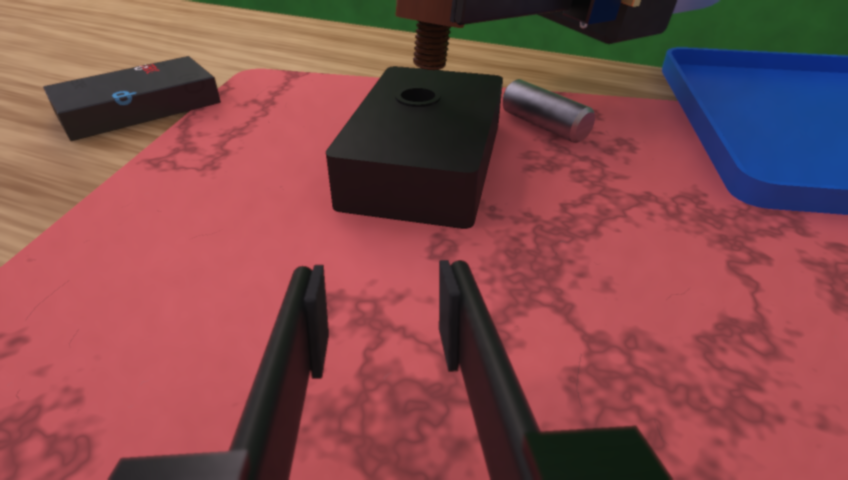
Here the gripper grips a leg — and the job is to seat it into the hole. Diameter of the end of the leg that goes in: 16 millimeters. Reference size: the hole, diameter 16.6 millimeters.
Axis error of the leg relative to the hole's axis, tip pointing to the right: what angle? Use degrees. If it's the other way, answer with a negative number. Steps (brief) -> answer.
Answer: Tip at (429, 64)
20 mm back along its center line: (434, 19)
If it were straight, that would be at (429, 19)
The difference has a component of 4.6 px to the right
At about 2.27 px/mm, that's 4.6 / 2.27 = 2.0 mm
Its top leans asin(2.0 / 20) = 6° that way, so its tip points to the left
Final answer: -6
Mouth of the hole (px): (417, 94)
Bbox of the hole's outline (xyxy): [400, 87, 435, 102]
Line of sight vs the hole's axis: 67°
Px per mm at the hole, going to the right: 2.1
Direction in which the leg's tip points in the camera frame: [-0.11, 0.77, 0.63]
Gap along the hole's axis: 13.5 mm
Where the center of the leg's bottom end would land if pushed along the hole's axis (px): (428, 92)
